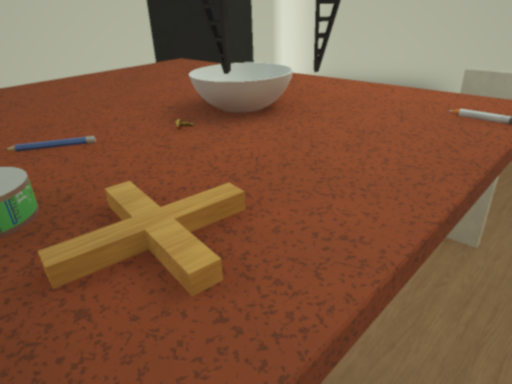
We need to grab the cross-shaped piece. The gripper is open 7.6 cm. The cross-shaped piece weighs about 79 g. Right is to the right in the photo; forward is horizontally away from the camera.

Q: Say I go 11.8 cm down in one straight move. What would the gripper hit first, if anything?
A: The table
